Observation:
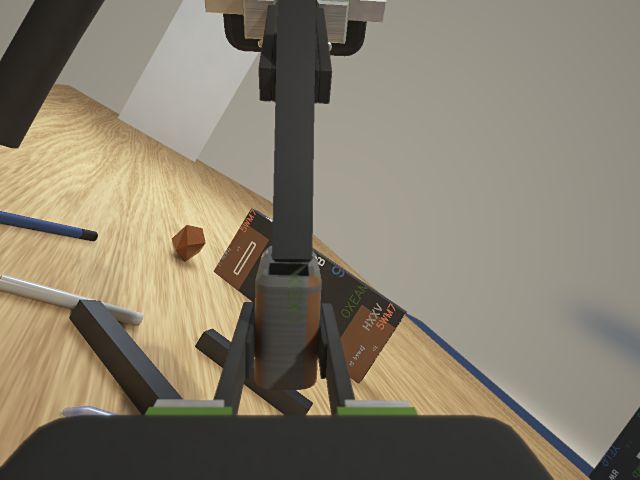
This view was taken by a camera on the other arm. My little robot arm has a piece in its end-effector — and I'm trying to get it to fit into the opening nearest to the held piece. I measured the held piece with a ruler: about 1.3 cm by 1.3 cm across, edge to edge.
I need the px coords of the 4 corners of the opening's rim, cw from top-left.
(269, 262), (307, 263), (309, 275), (267, 274)
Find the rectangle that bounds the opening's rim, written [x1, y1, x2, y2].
[267, 262, 309, 275]
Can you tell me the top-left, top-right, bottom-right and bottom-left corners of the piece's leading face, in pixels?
(273, 260), (310, 261), (308, 262), (275, 262)
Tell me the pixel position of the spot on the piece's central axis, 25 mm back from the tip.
(293, 188)
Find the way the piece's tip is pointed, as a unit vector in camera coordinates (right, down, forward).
[-0.01, 1.00, -0.09]
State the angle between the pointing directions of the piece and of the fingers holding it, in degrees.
39
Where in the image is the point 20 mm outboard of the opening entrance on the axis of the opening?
(290, 209)
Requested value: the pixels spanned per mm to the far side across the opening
0.9
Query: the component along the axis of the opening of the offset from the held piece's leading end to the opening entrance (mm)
2.1
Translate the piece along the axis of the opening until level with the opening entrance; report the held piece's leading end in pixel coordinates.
(291, 267)
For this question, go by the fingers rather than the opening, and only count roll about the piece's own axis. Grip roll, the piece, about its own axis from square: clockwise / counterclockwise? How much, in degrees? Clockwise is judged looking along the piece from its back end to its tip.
0 degrees
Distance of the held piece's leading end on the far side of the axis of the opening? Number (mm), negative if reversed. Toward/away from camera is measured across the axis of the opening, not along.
1.8
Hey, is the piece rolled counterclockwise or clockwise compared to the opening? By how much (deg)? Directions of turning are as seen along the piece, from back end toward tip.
0 degrees
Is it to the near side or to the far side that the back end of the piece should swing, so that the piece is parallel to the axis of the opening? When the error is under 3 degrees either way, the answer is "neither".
Near side
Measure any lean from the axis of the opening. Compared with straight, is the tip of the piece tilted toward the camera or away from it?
The tip is tilted 19° toward the camera.
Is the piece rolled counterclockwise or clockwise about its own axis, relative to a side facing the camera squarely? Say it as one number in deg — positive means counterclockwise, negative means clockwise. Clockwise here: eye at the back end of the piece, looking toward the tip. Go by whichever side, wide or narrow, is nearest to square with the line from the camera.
0
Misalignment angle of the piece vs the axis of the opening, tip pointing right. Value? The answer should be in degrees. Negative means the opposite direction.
1
